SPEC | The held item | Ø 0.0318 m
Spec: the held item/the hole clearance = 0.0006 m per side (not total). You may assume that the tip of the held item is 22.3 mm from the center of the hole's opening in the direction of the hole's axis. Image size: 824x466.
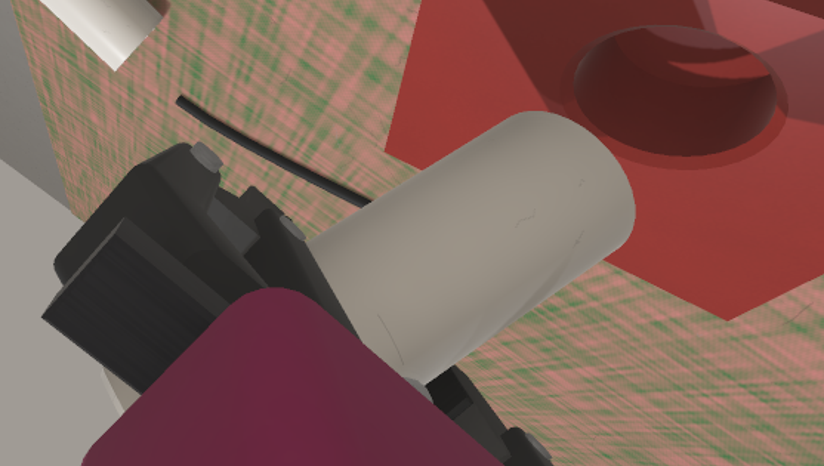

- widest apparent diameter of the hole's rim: 204 px
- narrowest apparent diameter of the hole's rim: 127 px
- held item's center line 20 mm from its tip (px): [477, 236]
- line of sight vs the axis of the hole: 46°
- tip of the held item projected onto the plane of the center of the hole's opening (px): [601, 104]
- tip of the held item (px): [555, 185]
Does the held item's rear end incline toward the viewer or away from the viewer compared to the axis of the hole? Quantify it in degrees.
7° toward
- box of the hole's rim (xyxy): [569, 34, 772, 163]
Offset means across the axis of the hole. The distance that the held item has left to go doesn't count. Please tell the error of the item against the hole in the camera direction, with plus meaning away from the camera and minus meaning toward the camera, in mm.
+5.2 mm
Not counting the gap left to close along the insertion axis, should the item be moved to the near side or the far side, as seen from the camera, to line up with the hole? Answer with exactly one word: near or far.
near
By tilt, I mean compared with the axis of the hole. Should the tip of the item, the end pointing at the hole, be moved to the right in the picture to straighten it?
No
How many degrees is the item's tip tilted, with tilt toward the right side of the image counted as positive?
21°
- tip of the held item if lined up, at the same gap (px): [616, 190]
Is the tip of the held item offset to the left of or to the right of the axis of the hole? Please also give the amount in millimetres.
9.4 mm left
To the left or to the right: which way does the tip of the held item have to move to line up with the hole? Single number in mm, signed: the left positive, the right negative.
-9.4
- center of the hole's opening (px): [661, 103]
